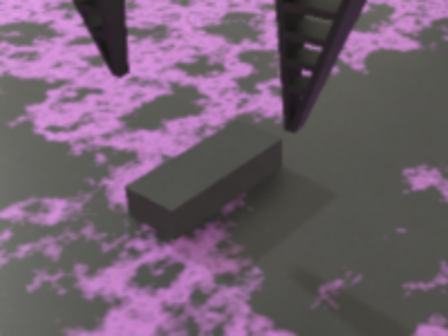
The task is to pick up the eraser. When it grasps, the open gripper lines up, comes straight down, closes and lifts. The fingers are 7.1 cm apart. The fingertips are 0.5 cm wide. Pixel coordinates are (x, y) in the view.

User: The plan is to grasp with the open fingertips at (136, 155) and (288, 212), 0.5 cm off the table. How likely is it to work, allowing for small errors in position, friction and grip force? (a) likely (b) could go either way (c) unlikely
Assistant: a
